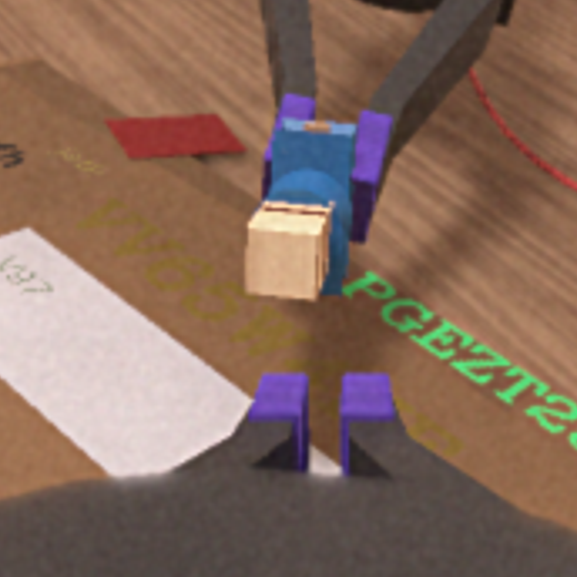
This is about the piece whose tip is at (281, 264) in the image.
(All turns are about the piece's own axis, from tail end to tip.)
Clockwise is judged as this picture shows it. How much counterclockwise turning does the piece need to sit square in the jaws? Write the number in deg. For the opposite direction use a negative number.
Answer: -7

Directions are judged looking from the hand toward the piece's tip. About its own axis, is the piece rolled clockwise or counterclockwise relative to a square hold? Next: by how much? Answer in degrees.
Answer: Clockwise, 7 deg

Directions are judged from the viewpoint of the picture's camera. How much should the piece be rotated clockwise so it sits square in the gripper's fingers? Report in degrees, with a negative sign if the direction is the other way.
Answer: 7

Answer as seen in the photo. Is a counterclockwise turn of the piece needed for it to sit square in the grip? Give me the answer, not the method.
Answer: No
